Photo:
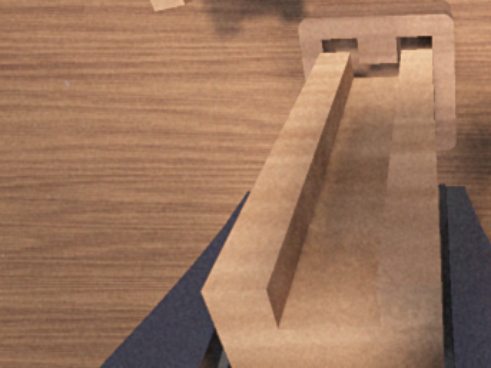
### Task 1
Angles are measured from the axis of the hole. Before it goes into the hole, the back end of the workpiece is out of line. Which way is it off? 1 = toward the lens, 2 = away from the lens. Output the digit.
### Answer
2

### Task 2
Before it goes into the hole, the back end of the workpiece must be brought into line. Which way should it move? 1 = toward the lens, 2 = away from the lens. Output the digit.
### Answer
1

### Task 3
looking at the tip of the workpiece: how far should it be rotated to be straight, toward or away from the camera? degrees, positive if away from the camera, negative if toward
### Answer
+6.0°

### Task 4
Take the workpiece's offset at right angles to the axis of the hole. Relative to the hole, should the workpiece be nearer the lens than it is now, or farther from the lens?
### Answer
Farther

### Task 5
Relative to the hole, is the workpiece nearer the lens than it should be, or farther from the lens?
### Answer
Nearer

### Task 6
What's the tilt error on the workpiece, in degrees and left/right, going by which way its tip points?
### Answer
2.4° left

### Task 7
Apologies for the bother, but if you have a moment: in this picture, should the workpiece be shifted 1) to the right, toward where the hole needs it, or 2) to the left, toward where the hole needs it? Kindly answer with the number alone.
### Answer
2
